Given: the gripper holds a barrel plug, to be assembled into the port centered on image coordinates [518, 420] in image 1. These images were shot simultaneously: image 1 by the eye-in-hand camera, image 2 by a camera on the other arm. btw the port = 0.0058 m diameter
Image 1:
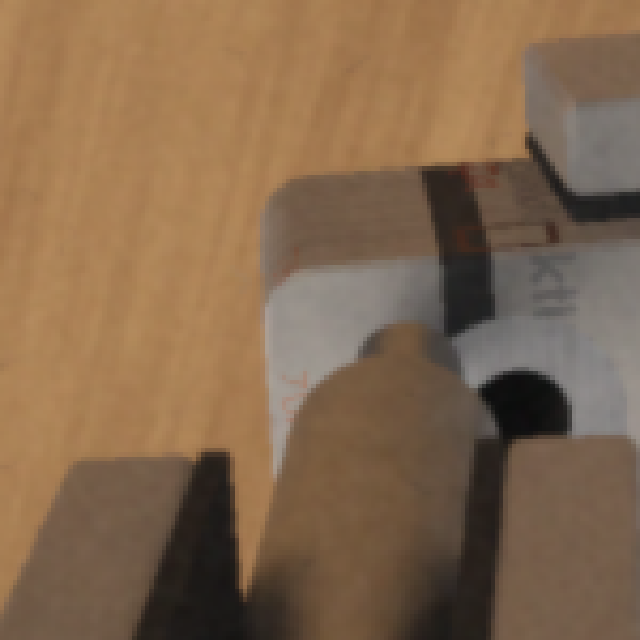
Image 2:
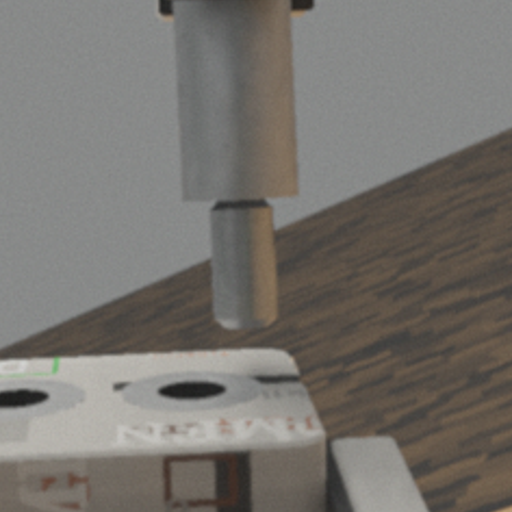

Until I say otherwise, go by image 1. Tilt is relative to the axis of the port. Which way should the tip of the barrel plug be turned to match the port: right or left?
Left
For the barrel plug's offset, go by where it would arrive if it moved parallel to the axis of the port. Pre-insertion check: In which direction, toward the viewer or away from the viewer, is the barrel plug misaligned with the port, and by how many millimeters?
Toward the viewer, 5.9 mm
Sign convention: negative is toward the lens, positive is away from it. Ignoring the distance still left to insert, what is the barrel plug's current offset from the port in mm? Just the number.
-5.9
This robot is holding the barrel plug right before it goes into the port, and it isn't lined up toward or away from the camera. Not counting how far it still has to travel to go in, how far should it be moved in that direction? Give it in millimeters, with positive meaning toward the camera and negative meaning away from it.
-5.9 mm
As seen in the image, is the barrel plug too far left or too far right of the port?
Too far left
